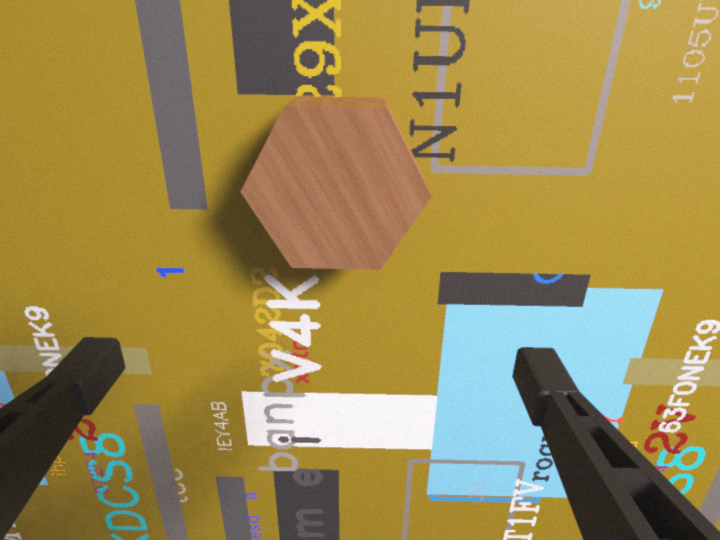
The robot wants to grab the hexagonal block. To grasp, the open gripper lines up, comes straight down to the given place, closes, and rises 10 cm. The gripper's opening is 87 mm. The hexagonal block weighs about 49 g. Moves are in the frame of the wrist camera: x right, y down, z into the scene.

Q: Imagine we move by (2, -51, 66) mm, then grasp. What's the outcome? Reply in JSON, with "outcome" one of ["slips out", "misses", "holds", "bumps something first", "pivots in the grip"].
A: {"outcome": "holds"}
